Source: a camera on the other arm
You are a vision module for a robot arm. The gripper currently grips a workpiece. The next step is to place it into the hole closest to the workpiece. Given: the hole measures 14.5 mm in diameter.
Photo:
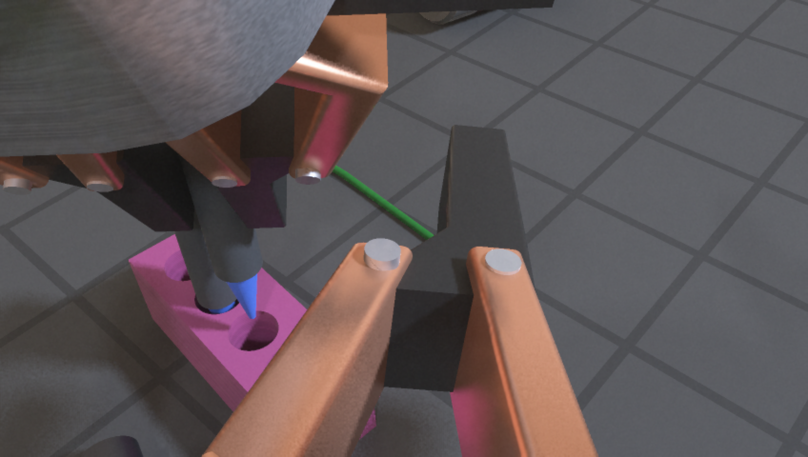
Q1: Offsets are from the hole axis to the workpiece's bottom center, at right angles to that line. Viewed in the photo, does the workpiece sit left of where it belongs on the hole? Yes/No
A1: No
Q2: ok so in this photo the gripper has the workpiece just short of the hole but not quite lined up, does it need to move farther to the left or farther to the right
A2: farther to the left
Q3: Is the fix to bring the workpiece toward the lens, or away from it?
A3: Away from the lens, 1.3 mm.
